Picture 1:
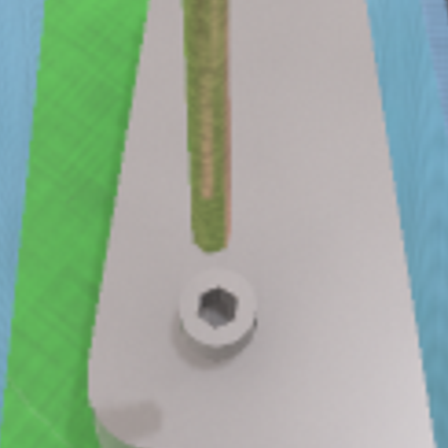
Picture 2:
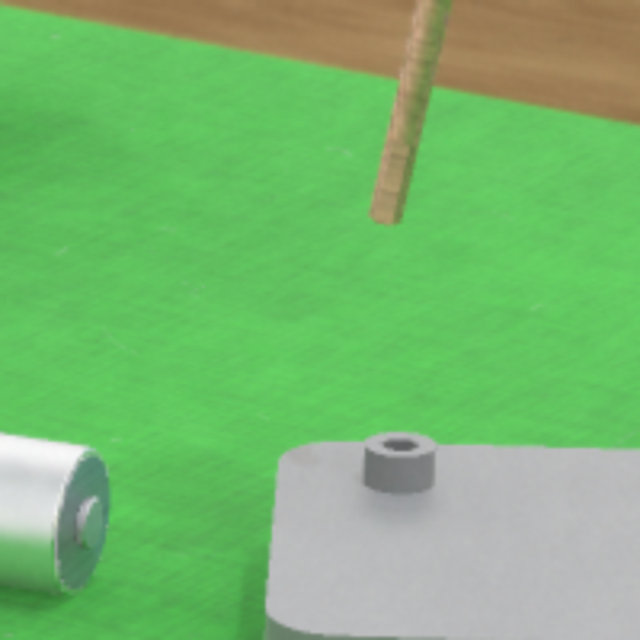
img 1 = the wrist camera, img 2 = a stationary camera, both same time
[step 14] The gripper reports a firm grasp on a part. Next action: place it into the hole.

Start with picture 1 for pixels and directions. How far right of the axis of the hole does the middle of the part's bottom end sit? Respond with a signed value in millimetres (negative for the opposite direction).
-0.4

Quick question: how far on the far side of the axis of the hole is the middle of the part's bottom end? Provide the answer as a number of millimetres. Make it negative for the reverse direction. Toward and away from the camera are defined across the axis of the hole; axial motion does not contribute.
-3.0

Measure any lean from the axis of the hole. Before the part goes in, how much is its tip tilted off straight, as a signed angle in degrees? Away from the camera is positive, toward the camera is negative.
-11°
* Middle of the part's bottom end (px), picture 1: [211, 238]
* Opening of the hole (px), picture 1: [217, 306]
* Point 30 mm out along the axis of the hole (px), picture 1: [215, 200]
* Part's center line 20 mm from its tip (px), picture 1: [208, 117]
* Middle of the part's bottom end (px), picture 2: [384, 221]
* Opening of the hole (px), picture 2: [400, 444]
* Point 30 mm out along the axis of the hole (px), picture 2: [410, 204]
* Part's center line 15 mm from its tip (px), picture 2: [412, 99]
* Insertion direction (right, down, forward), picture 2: [0.01, 0.90, 0.43]
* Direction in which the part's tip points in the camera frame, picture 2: [-0.18, 0.89, 0.42]
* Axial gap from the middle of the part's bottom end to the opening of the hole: 27.9 mm
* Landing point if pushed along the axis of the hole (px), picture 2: [375, 443]
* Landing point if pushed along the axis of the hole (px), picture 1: [214, 333]

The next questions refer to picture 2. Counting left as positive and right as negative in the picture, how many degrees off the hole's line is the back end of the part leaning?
-10°

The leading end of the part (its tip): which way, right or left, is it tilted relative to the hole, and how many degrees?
Left, 10°
